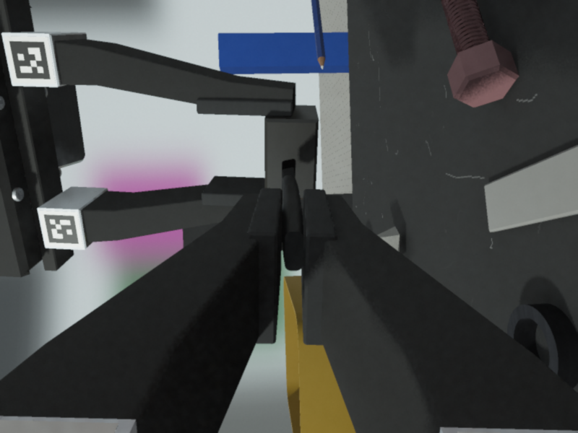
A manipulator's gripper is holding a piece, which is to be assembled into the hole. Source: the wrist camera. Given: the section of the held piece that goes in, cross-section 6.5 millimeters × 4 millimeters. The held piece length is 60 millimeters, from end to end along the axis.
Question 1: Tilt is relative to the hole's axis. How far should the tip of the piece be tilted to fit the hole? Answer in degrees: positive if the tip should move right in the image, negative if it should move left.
+2°
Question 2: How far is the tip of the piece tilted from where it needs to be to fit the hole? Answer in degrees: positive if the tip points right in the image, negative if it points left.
-2°
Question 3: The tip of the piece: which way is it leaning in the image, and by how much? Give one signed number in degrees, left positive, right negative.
2°
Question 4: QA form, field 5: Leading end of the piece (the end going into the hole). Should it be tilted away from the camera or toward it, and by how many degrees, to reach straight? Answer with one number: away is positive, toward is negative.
-3°
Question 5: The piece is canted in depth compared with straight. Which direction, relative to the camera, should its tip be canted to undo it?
Toward the camera
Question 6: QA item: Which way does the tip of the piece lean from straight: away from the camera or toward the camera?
The tip leans 3° away from the camera.
